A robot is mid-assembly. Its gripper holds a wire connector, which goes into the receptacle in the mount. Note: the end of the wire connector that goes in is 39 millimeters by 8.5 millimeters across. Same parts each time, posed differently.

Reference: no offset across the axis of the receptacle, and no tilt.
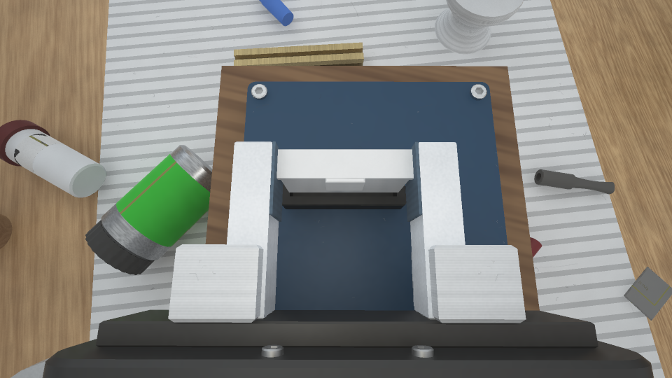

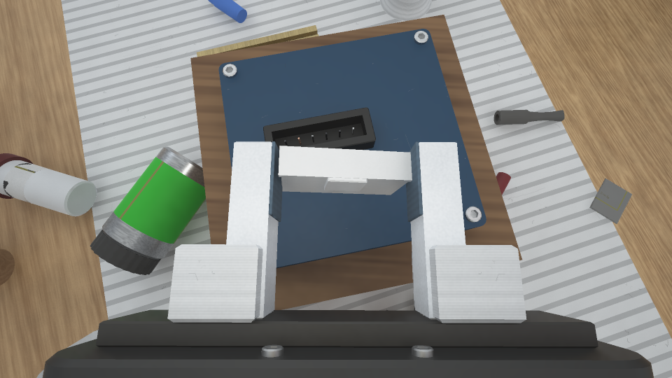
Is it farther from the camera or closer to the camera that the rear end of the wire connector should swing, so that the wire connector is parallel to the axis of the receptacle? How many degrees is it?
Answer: closer, 0.4°

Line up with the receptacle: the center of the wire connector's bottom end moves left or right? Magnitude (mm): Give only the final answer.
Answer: left, 5.7 mm

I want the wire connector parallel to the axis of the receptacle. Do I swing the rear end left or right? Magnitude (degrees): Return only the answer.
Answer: left, 8.0°
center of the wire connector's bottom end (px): (337, 181)

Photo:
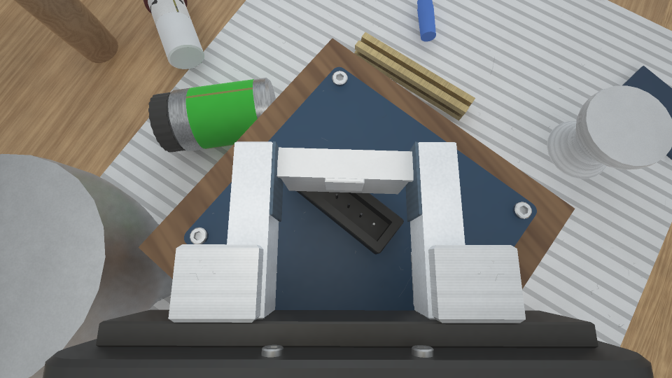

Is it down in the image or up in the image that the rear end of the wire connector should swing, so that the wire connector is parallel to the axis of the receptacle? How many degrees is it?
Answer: 0.0°

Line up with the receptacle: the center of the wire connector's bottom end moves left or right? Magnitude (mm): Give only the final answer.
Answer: left, 0.2 mm

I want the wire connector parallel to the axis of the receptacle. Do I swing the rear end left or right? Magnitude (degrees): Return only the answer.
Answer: 0.0°
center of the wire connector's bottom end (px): (343, 181)

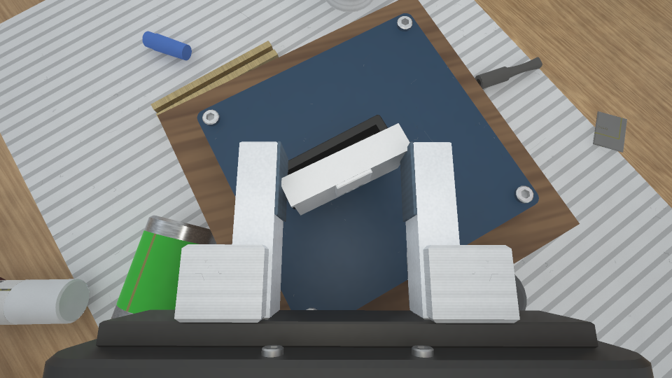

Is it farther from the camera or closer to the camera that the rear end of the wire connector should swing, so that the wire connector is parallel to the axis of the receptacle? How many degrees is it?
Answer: 0.0°

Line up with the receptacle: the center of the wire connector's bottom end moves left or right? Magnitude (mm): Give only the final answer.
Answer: left, 3.4 mm

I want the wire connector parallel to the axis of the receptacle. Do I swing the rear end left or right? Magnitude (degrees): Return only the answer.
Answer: 0.0°
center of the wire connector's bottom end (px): (344, 181)

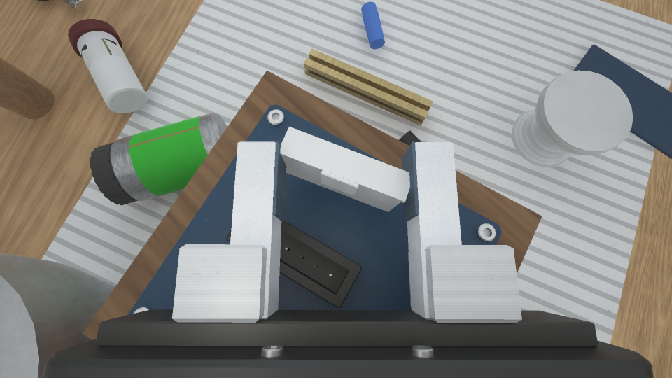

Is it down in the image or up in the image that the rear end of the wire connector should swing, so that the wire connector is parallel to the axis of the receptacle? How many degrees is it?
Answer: down, 0.8°

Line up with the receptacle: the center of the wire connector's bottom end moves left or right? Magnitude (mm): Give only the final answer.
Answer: left, 16.8 mm

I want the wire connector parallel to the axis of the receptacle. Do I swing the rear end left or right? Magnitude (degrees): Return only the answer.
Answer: left, 3.2°
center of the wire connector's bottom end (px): (341, 181)
